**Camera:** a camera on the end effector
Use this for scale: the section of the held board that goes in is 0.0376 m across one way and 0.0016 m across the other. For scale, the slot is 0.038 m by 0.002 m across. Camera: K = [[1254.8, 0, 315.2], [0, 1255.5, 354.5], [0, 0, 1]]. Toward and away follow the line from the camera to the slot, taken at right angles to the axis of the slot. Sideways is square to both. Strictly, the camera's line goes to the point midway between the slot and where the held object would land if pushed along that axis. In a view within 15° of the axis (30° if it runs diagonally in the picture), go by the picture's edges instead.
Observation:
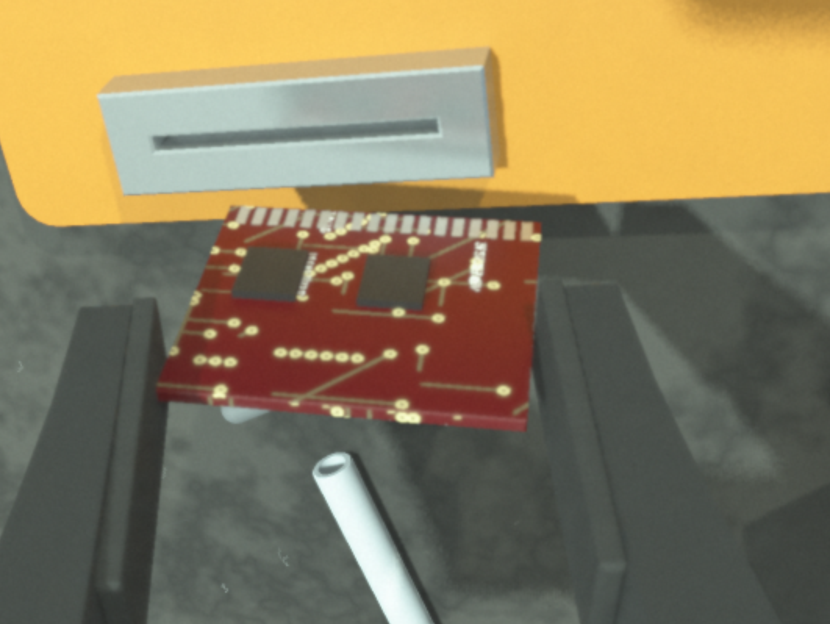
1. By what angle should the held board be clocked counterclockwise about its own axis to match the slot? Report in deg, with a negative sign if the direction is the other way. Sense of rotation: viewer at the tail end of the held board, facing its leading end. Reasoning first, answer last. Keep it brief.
Across its leading end, its midline runs from (231, 209) to (540, 227)
Matched to the slot, that would run from (235, 227) to (540, 209)
So it's rolled about 8° clockwise
Answer: 8
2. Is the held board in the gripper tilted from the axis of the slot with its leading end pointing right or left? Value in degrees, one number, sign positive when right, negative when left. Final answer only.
-5
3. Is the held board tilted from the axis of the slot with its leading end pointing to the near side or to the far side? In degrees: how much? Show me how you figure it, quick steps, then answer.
Leading end at (383, 218)
30 mm back along its center line: (343, 380)
If it were straight, that would be at (329, 353)
The difference has a component of 18.5 px to the far side
At about 7.93 px/mm, that's 18.5 / 7.93 = 2.3 mm
Its tail end leans asin(2.3 / 30) = 4° that way, so its leading end points to the near side
Answer: near side, 4 degrees
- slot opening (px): (290, 136)
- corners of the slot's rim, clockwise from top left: (150, 137), (436, 119), (438, 134), (154, 152)
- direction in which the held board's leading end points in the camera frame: [0.17, -0.64, 0.75]
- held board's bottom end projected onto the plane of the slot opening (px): (398, 180)
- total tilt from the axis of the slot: 7 degrees
